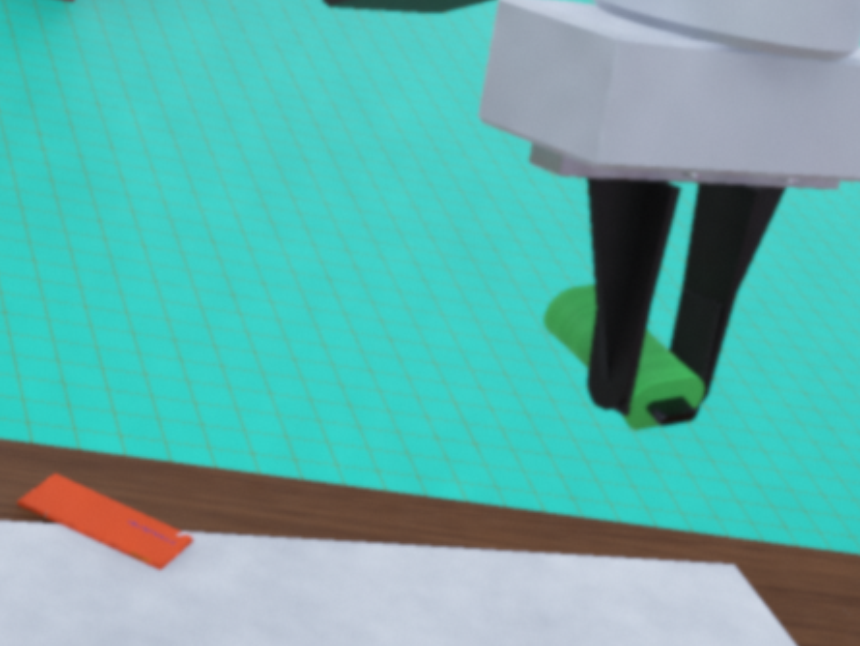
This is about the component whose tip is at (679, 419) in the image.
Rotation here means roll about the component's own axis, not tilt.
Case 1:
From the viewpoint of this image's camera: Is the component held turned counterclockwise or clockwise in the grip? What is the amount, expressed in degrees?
9° counterclockwise
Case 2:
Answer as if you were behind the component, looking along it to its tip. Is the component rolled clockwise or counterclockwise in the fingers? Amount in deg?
9° clockwise
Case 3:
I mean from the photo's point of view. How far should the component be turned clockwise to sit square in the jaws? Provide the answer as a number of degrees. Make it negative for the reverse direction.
9
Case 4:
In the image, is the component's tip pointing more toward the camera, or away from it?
Toward
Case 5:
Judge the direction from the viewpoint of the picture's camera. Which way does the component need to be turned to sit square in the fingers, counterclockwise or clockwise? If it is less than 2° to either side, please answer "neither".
Clockwise
